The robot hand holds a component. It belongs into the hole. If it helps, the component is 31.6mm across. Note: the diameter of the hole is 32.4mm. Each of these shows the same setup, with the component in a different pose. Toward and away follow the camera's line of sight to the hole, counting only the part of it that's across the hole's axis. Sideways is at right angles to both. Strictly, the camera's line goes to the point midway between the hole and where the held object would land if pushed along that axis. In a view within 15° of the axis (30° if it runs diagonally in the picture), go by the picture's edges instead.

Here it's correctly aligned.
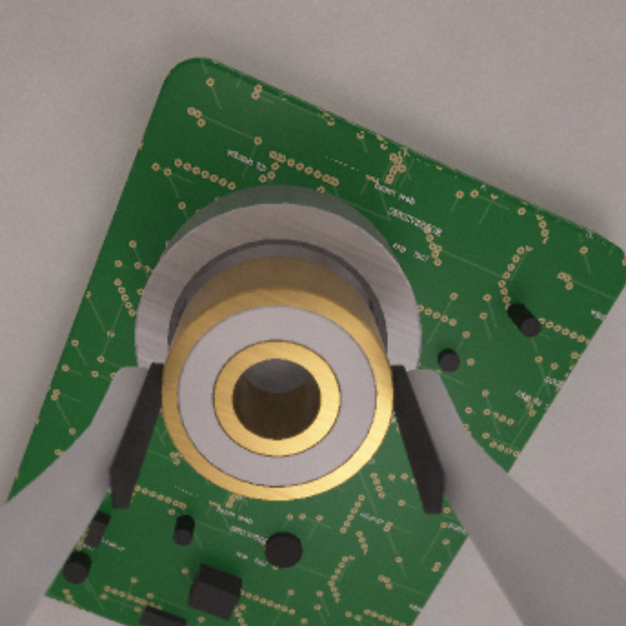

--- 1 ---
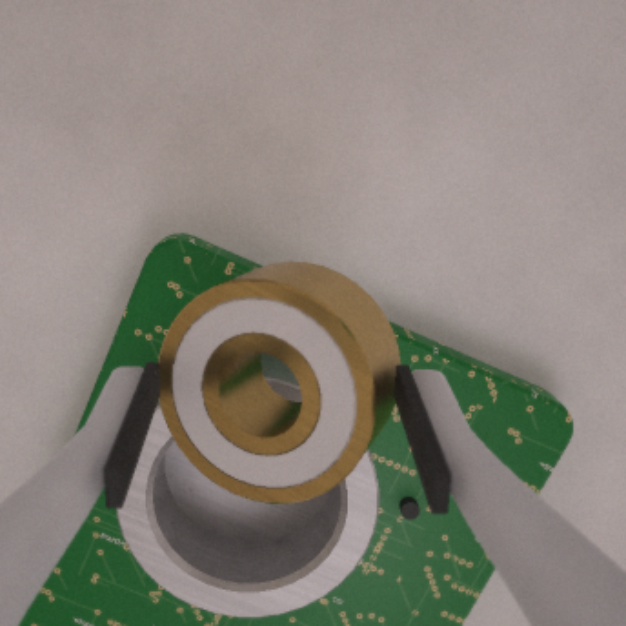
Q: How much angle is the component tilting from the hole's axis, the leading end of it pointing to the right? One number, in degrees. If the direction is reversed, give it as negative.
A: 20
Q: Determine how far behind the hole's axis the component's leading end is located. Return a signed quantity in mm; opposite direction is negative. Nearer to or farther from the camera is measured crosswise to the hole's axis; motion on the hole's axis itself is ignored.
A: -27.3
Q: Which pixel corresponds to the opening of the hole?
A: [246, 502]
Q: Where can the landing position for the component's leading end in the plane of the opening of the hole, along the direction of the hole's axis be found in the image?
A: [296, 349]
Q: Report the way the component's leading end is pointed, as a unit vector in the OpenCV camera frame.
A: [0.38, -0.23, 0.89]

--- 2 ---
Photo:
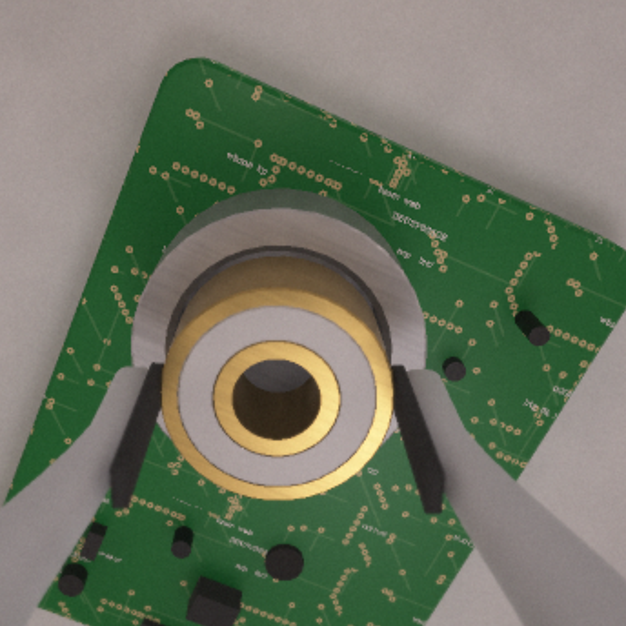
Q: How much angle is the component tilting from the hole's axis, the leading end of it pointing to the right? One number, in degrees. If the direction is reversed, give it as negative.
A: 0
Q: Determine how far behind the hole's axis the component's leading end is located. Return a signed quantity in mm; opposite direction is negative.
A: 0.0
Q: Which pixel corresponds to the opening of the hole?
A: [277, 355]
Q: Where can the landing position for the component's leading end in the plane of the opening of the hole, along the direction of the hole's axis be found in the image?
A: [277, 355]
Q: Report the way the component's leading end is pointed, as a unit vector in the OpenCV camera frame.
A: [0.05, -0.35, 0.94]

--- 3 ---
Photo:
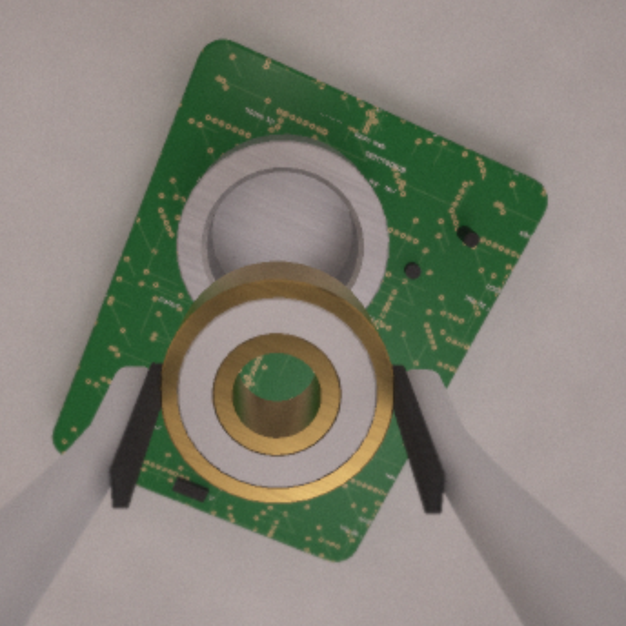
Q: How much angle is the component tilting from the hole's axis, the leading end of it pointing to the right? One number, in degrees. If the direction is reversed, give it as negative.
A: 0
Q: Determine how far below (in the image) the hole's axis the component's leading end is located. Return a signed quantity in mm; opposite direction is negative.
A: 5.9
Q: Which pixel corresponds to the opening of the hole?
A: [282, 249]
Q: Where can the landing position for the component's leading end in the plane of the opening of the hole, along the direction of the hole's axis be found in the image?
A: [277, 276]
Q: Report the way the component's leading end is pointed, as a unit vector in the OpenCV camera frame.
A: [0.04, -0.24, 0.97]

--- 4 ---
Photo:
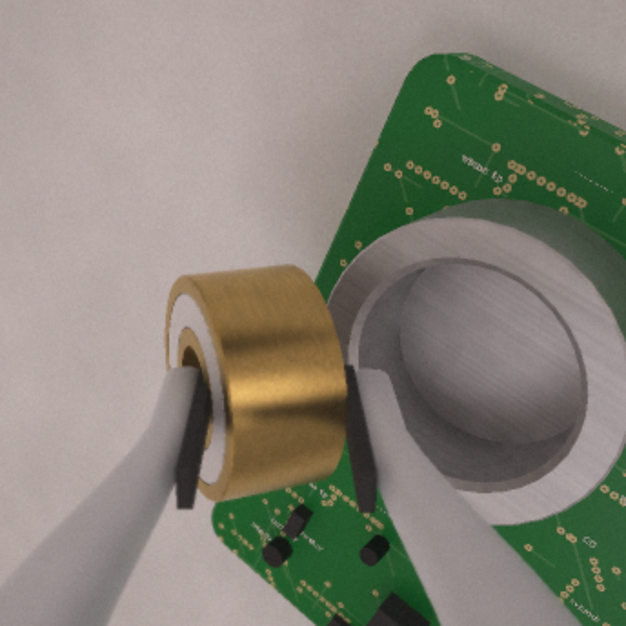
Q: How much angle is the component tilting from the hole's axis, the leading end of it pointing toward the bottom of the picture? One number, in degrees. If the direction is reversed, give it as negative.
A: 23
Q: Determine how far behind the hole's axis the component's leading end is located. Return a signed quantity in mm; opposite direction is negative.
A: 15.2
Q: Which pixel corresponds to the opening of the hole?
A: [457, 378]
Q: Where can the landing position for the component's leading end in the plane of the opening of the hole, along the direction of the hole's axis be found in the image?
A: [330, 353]
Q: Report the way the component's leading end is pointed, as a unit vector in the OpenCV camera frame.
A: [0.94, -0.12, 0.32]
